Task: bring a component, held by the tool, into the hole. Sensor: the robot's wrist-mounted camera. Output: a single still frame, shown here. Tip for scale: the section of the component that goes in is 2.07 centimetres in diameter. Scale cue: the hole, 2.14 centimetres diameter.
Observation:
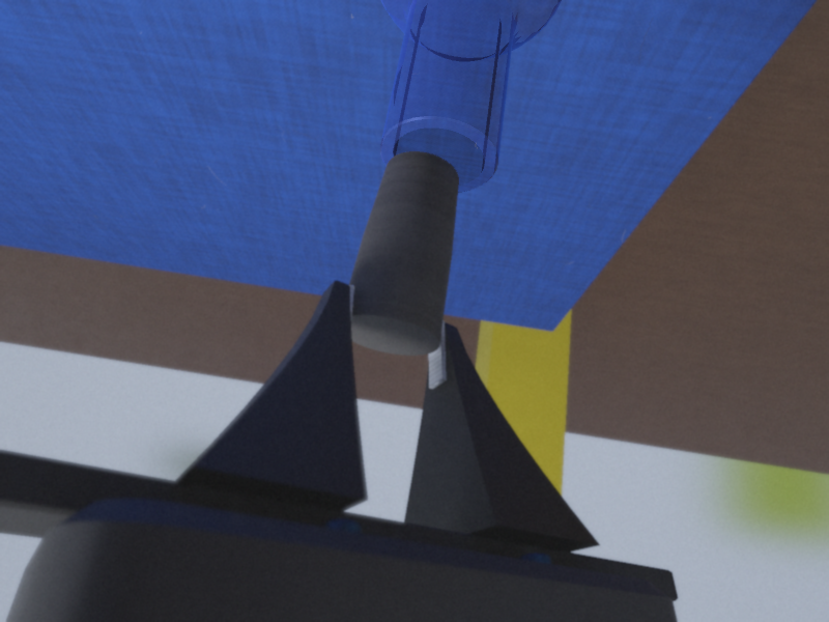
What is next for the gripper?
Shift the component 3.1 mm to the right and 5.4 mm toward the viewer. Then guide it straight in.

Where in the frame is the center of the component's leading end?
(422, 176)

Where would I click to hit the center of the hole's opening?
(438, 159)

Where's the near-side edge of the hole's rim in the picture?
(444, 128)

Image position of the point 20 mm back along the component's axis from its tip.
(407, 248)

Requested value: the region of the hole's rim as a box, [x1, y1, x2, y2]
[393, 128, 484, 186]

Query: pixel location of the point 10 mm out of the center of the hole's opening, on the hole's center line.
(432, 195)

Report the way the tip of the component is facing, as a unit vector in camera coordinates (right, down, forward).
[0.18, -0.90, 0.39]

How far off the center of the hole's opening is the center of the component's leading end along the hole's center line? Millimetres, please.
1.4 mm

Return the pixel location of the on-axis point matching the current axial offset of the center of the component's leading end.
(437, 164)

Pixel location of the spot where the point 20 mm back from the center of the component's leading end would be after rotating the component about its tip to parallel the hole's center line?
(409, 249)

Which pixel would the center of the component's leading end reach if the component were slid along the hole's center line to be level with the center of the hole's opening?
(423, 171)
